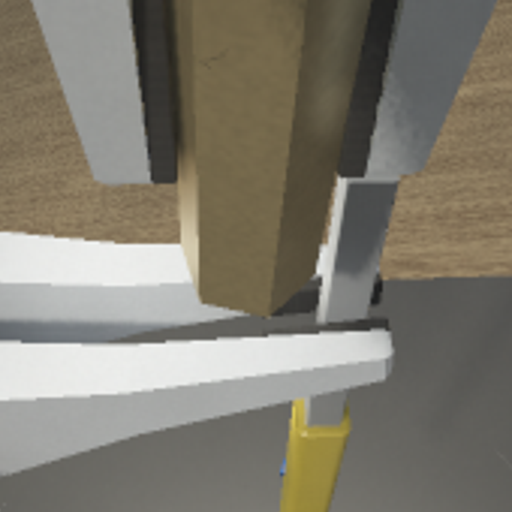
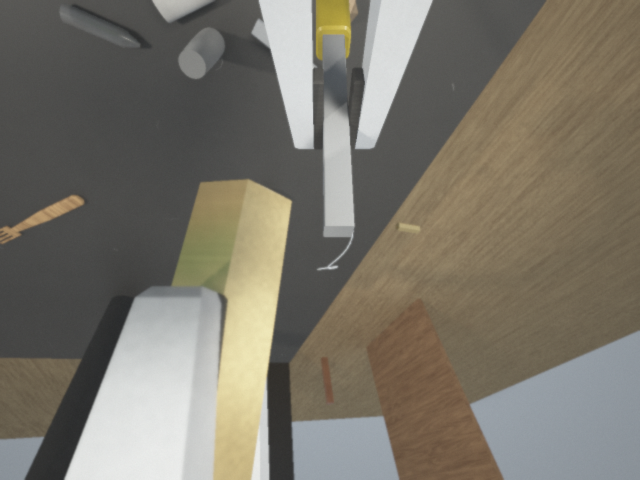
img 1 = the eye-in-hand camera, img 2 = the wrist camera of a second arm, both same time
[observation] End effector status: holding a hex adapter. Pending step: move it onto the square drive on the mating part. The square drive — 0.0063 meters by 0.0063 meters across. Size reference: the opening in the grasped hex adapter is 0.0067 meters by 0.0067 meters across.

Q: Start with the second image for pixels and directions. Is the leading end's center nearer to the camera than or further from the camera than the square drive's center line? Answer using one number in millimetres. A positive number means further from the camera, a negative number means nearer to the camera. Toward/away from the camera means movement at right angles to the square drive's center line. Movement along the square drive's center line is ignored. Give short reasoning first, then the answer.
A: The second image: leading end at (247, 201), square drive at (338, 231)
The first image: leading end at (247, 262), square drive at (370, 163)
Let g be the gap along the axis, d the offset away from the second image's camera, and s the offset to the right in the second image
s ≈ -16.9 mm
In the second image it looks -5.3 mm out along the axis: 0.93 g + 0.36 d + 0.06 s = -5.3
In the first image it looks -11.2 mm across the axis (right is positive): 0.99 d - 0.17 s = -11.2
Solving: g = 0.9 mm, d = -14.2 mm
Final answer: -14.2
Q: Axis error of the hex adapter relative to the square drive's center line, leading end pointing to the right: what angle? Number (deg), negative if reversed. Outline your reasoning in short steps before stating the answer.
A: Leading end at (247, 201)
10 mm back along its center line: (235, 261)
If it were straight, that would be at (241, 261)
The difference has a component of 6.3 px to the left
At about 6.87 px/mm, that's 6.3 / 6.87 = 0.9 mm
Its back end leans asin(0.9 / 10) = 5° that way, so its leading end points to the right
Final answer: 5
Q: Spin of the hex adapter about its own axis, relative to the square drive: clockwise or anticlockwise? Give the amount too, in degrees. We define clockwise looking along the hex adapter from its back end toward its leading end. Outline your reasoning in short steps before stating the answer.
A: Across its leading end, its midline runs from (209, 202) to (288, 199)
Matched to the square drive, that would run from (204, 197) to (291, 204)
So it's rolled about 15° anticlockwise
Final answer: Anticlockwise, 15°
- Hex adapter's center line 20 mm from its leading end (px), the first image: (257, 128)
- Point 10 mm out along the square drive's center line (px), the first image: (384, 93)
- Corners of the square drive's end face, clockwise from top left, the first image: (341, 145), (393, 144), (400, 181), (347, 183)
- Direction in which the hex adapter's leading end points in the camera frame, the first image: [0.00, 0.40, 0.92]
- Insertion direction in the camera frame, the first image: [0.03, 0.48, 0.88]
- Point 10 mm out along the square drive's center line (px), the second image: (339, 277)
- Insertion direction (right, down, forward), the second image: [0.00, -0.93, 0.36]
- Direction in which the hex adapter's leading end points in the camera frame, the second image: [0.09, -0.94, 0.34]
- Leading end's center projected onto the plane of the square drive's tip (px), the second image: (248, 196)
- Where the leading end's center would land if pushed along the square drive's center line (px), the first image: (247, 267)
